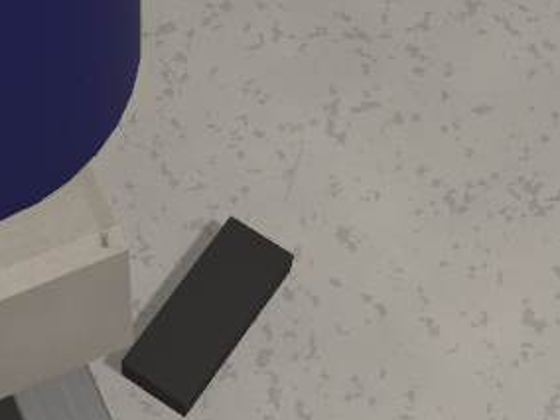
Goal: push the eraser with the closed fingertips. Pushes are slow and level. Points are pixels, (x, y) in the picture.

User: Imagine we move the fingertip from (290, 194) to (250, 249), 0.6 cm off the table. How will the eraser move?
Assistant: It slides along with almost no turn.
